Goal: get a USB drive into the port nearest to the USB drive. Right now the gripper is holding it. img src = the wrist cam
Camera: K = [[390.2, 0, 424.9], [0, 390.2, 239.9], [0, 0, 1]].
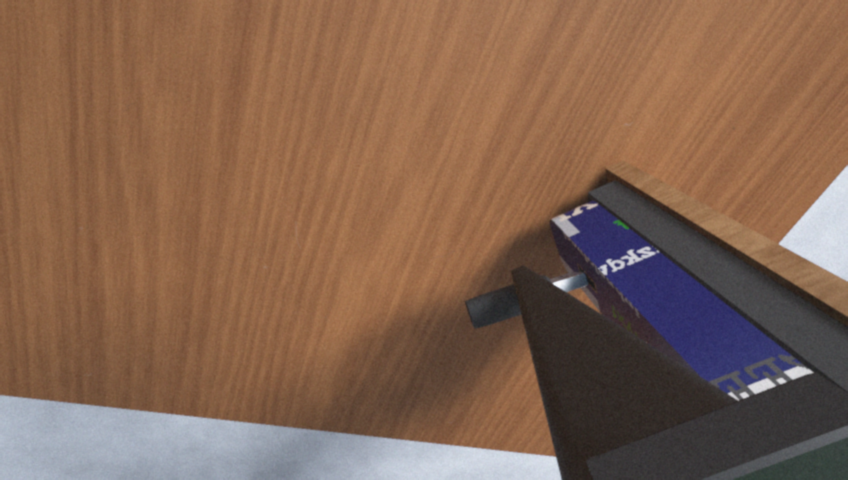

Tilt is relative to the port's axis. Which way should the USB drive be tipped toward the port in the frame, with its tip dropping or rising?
rising
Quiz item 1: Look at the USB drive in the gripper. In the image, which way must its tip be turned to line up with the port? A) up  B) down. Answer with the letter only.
A
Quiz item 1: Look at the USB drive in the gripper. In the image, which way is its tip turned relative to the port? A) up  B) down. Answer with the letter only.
B
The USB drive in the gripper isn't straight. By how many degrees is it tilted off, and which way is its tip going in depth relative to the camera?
6.8°, tip away from the camera
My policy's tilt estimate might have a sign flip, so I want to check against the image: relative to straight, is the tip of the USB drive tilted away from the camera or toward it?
The tip is tilted away from the camera.
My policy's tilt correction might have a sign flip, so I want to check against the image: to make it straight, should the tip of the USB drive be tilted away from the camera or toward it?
The tip should be tilted toward the camera.
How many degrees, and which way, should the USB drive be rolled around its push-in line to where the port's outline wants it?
33.6° clockwise.
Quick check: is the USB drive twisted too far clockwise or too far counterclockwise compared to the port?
counterclockwise
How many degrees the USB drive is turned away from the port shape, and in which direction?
33.6° counterclockwise
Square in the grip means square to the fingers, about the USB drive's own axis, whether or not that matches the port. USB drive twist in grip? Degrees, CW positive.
-24.3°
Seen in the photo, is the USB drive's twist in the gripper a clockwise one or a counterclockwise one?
It's a counterclockwise twist.
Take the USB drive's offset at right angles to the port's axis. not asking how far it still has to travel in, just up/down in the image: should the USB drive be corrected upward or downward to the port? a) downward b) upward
a
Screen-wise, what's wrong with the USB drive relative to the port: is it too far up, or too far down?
It's too far up on the screen.
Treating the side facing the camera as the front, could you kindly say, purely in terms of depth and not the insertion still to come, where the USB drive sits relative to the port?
In front of it
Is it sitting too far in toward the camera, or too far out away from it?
Too far in toward the camera
